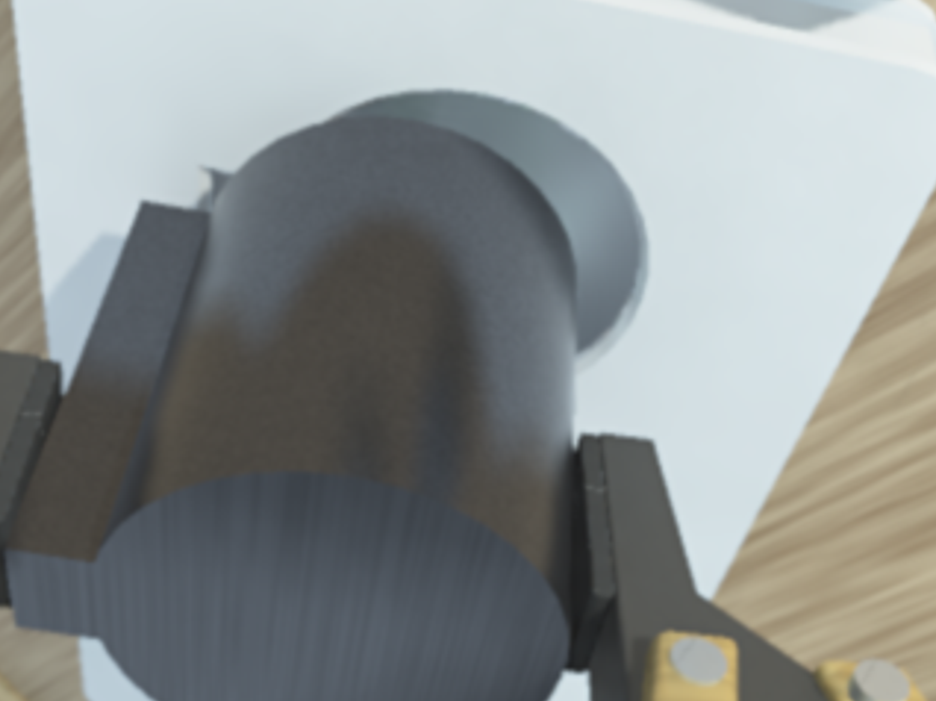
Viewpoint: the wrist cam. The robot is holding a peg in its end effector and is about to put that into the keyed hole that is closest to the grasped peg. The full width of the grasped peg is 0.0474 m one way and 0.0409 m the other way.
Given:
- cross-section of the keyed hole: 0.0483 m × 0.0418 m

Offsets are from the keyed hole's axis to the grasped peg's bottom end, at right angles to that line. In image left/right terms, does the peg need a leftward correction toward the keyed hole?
No
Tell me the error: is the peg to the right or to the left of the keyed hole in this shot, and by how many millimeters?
To the left, 6.4 millimeters
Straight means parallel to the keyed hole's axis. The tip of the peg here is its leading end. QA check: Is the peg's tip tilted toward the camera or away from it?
The tip is tilted 2.5° away from the camera.
